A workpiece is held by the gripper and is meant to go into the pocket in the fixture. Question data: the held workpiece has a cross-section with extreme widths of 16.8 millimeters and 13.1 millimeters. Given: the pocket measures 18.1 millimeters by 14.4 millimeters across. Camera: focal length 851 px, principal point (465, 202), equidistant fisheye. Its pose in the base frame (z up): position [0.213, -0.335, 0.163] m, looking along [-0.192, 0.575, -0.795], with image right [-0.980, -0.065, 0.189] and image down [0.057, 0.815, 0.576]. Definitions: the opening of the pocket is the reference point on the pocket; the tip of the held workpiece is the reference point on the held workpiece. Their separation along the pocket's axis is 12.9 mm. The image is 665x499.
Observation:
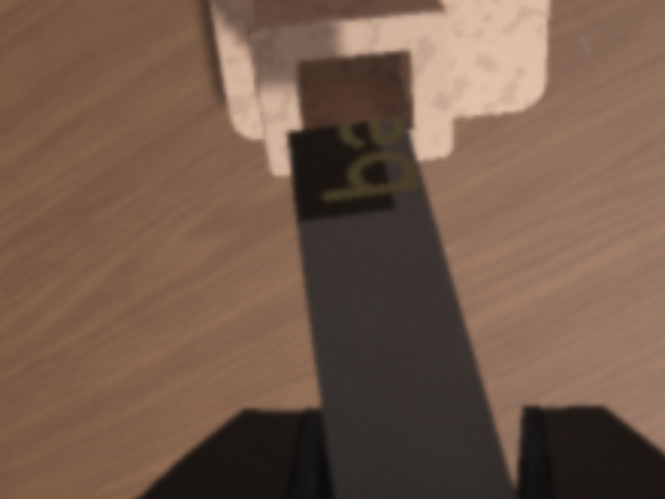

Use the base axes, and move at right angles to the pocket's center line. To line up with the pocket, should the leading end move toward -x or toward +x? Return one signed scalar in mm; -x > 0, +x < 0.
2.1
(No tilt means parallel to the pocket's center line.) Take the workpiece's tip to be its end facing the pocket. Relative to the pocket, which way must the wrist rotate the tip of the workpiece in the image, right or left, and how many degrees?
Right, 2 degrees
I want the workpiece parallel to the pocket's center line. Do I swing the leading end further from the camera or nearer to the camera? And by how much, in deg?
8 degrees further
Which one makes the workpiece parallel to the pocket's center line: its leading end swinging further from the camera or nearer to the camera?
Further
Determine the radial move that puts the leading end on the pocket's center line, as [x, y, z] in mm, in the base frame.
[-2.1, -3.0, 0.0]
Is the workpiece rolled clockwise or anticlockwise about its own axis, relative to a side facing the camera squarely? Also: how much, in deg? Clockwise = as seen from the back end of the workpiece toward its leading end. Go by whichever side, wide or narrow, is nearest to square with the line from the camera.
5 degrees clockwise
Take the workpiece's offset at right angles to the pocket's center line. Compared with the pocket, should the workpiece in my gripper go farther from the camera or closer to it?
It should go closer to the camera.
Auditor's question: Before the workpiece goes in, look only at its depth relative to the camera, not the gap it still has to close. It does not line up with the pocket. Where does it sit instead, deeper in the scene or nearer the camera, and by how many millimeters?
Deeper in the scene, 2.7 mm
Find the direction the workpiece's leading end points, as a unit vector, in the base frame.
[0.05, -0.13, -0.99]
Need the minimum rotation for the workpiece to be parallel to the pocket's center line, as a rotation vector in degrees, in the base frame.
[7, 3, 0]
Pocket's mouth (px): (355, 96)
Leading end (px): (348, 157)
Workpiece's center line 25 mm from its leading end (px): (374, 286)
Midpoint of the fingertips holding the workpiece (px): (424, 450)
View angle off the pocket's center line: 29 degrees
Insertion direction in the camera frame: [-0.19, -0.58, 0.80]
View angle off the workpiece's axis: 40 degrees
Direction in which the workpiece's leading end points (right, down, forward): [-0.22, -0.67, 0.71]
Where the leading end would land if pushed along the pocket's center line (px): (342, 114)
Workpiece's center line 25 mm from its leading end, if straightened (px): (364, 268)
